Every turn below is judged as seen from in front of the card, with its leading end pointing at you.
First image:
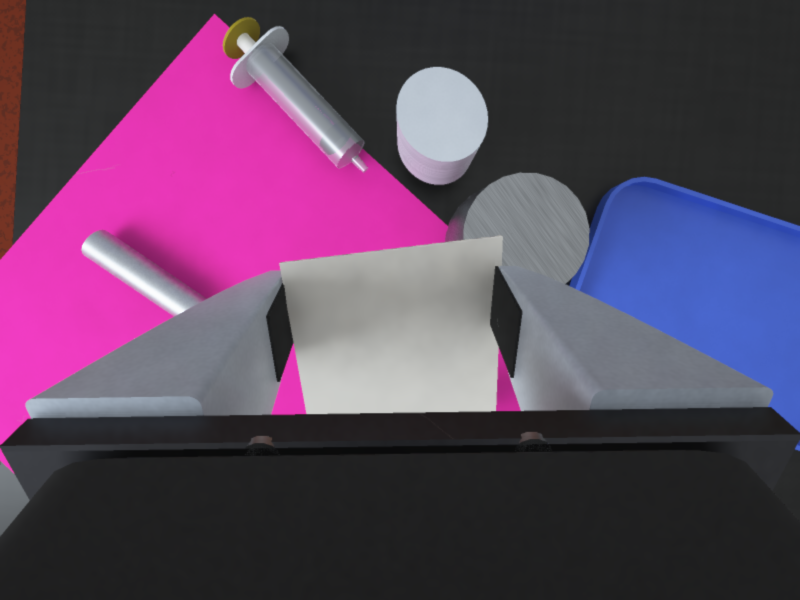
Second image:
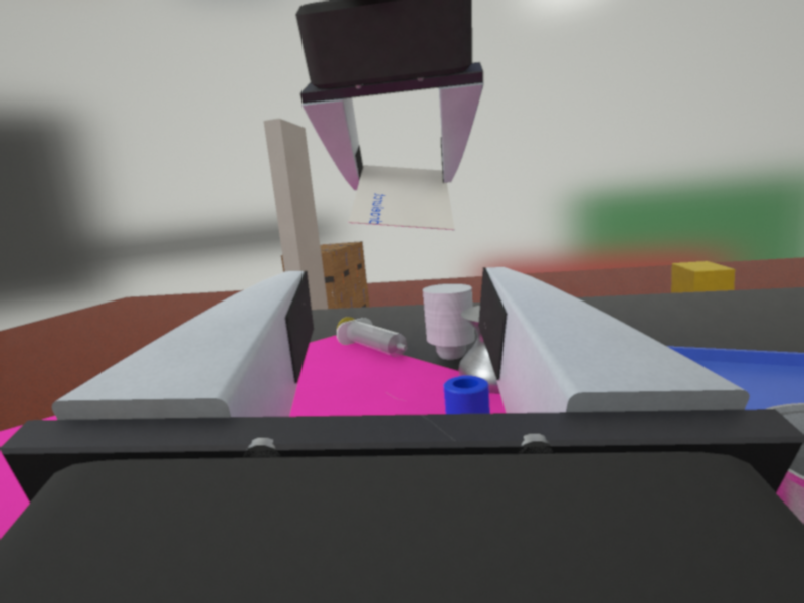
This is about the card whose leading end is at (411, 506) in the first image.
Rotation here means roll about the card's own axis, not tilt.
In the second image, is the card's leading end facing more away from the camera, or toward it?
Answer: toward
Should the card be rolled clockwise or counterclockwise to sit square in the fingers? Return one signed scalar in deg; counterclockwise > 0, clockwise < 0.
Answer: 10
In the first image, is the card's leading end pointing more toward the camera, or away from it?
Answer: away
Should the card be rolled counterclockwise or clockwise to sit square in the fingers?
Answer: counterclockwise
